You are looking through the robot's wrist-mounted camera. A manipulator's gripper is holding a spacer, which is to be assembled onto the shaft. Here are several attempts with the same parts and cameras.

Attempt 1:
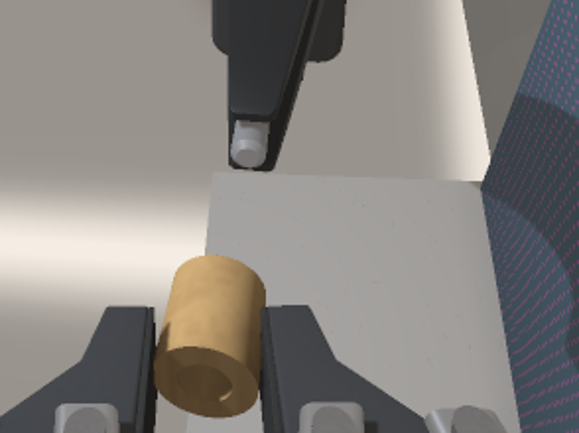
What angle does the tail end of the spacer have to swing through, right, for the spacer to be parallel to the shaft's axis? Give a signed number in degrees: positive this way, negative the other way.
0
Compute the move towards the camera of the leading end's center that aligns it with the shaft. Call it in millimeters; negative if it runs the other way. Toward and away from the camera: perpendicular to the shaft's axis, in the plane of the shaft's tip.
0.9
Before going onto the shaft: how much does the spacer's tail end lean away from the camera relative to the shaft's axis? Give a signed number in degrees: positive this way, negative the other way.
1
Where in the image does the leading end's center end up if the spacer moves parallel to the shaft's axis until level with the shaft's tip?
[239, 160]
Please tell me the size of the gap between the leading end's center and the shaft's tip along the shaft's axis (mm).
29.8

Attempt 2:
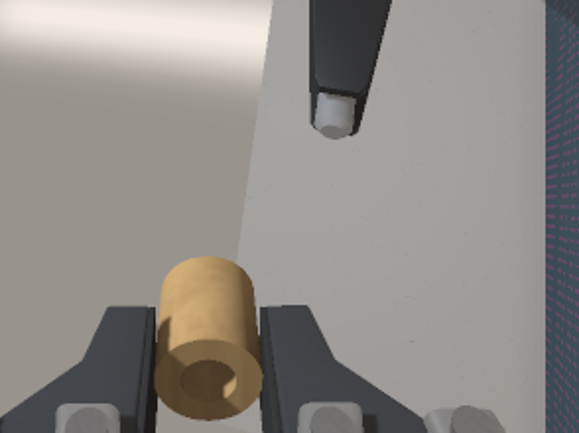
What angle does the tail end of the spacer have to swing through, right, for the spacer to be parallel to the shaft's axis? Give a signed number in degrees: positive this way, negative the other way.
-13
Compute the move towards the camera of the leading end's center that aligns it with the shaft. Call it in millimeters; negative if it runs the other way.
1.3
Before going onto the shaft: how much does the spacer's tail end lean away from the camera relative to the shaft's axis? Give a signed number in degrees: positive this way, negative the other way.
-26
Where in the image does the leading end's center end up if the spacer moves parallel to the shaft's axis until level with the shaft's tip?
[249, 117]
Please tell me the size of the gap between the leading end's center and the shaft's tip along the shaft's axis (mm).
33.0

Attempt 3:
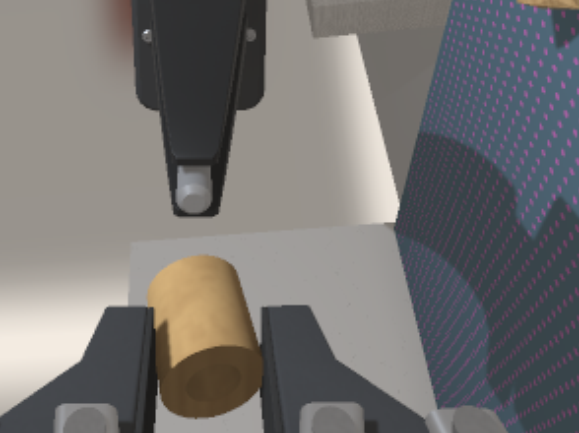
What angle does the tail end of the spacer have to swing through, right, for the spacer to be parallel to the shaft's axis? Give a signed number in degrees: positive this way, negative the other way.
-12
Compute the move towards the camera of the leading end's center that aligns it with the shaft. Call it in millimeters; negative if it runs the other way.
-4.8
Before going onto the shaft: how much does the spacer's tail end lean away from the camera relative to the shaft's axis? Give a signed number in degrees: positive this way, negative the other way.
6
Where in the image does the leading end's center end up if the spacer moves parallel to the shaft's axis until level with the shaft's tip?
[195, 183]
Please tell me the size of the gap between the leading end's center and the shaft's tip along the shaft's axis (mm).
26.1

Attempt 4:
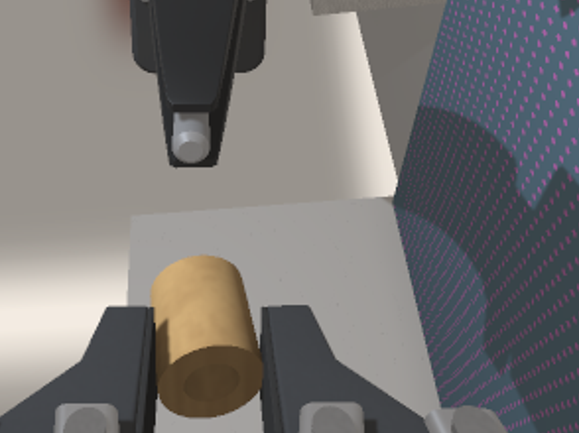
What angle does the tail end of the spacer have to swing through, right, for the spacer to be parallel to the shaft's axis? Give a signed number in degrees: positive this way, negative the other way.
-8
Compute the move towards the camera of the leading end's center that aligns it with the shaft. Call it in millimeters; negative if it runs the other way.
8.6
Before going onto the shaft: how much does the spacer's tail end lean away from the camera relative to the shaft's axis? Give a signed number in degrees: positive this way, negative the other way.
3
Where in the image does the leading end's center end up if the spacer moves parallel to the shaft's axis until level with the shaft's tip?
[197, 189]
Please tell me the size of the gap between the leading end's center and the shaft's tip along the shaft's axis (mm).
23.2

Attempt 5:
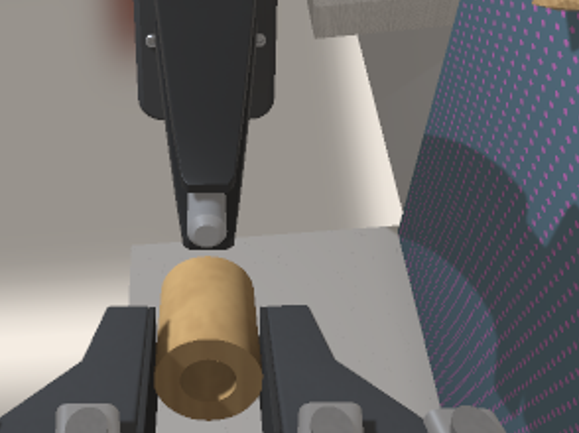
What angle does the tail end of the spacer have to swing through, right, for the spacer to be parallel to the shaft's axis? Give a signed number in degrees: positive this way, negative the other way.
0
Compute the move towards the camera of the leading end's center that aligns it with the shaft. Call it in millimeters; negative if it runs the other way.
0.0
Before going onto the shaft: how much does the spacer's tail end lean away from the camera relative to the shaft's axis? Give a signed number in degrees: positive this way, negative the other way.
0
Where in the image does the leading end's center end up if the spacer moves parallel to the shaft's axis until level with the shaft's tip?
[206, 235]
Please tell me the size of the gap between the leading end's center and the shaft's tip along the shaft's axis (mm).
12.4

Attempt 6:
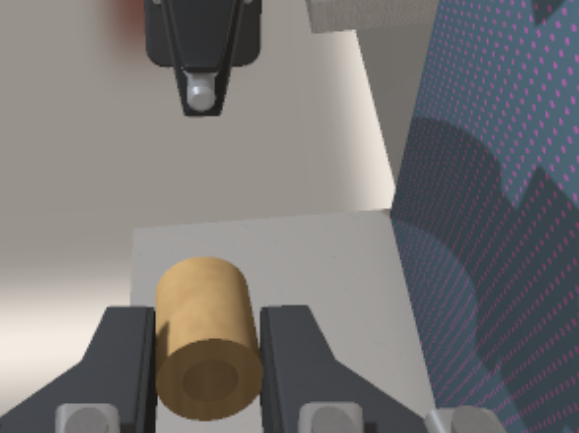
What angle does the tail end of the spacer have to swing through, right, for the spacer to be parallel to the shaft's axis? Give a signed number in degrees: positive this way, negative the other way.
-5
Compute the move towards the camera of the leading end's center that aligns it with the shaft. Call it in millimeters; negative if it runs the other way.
0.0
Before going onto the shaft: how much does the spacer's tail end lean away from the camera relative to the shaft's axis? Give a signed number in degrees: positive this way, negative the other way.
0
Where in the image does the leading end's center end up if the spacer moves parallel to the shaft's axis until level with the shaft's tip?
[201, 101]
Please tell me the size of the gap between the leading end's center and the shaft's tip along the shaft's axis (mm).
59.9

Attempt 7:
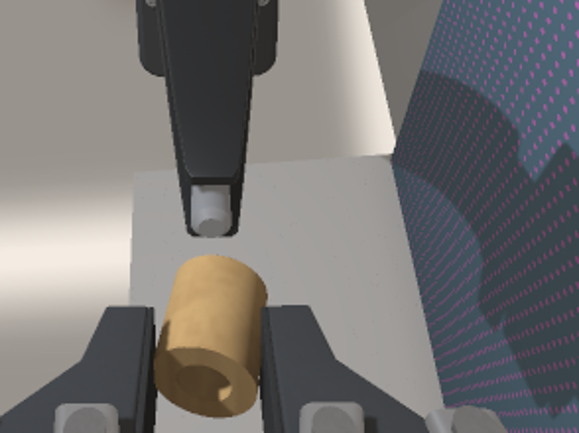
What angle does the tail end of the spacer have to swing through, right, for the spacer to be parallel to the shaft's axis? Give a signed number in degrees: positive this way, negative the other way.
11
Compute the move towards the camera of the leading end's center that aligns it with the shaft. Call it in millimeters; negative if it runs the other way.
-0.5
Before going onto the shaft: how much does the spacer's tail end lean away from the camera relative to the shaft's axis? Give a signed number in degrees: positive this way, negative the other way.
0
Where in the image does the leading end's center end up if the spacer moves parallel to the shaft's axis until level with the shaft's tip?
[218, 226]
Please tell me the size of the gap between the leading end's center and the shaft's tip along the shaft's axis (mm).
12.1
